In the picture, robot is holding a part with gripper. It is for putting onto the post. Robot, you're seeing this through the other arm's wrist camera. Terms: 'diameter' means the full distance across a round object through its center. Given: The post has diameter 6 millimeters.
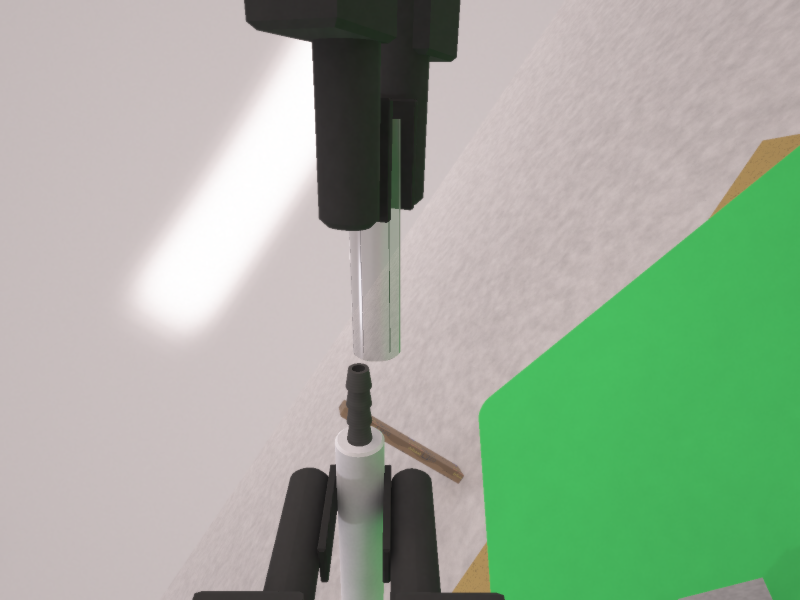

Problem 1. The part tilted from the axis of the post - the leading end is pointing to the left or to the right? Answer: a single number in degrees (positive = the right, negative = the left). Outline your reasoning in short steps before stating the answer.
Leading end at x=376, y=351
20 mm back along its center line: x=375, y=269
If it were straight, that would be at x=376, y=270
The difference has a component of 1.4 px to the left
At about 4.53 px/mm, that's 1.4 / 4.53 = 0.3 mm
Its rear end leans asin(0.3 / 20) = 1° that way, so its leading end points to the right
Answer: 1
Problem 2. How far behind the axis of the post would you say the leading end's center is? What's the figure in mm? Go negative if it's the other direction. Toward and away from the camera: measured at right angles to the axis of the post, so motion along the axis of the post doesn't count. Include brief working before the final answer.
Leading end at x=376, y=351, post at x=358, y=368
Gap along the axis ≈ 0.4 mm
Pushed straight on, it lands at x=376, y=352
Its miss has a component of 15.4 px away from the viewer
Scale that way ≈ 2.16 px/mm
Offset = 15.4 / 2.16 = 7.1 mm
Answer: 7.1
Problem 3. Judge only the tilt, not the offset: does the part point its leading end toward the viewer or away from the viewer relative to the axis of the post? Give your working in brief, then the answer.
If it were straight, the part would be seen about 62° from end-on
It's seen about 64° from end-on
Its rear end leans 64 - 62 = 2° away from the viewer, so its leading end points toward the viewer
Answer: toward
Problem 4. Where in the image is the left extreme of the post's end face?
x=347, y=368
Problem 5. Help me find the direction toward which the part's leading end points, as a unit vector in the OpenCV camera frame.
[0.00, 0.94, 0.33]
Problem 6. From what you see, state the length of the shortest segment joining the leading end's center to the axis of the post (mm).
8.3
